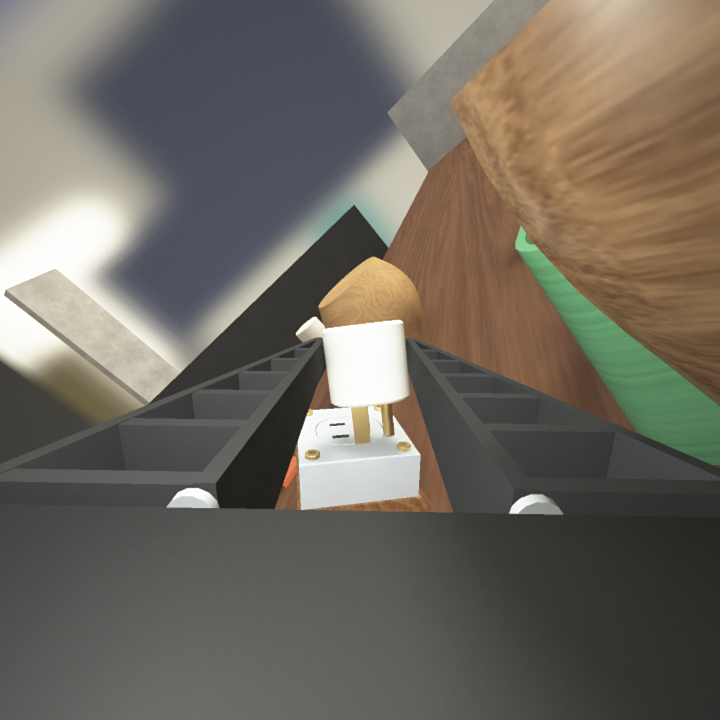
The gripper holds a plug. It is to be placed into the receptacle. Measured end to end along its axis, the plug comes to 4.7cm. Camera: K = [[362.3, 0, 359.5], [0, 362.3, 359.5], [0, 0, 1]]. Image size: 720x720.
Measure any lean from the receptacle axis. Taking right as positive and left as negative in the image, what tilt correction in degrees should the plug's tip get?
-7.2°
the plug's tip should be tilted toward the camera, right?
no
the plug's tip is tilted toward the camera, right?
yes
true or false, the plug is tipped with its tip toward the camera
true
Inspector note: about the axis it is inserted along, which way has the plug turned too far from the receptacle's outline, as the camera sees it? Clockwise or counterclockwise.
clockwise
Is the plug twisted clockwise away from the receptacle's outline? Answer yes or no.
Yes
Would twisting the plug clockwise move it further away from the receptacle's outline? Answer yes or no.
Yes
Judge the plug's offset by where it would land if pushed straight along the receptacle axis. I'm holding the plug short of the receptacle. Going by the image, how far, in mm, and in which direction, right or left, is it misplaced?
12 mm, right
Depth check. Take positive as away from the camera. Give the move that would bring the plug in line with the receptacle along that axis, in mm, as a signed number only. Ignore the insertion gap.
+17
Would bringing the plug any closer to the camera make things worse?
Yes
